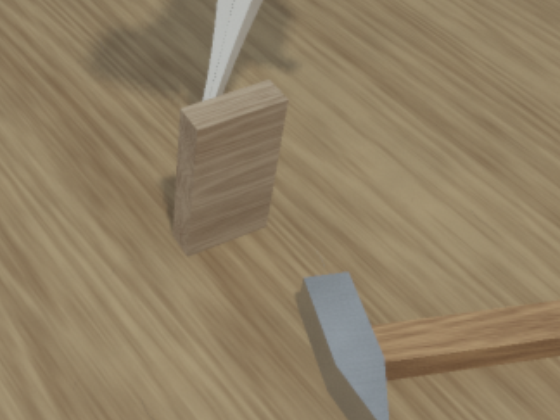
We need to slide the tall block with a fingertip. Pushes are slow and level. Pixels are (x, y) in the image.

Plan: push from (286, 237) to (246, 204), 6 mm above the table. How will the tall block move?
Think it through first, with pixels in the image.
In the image, it goes mostly left.
The center of mass is at (226, 172). Projected to the push's height, it's at (220, 225).
The push's line passes above the center of mass.
Pushing left, above the center of mass, turns it counterclockwise.
Answer: It slides, and turns counterclockwise by about 30° (seen from above).
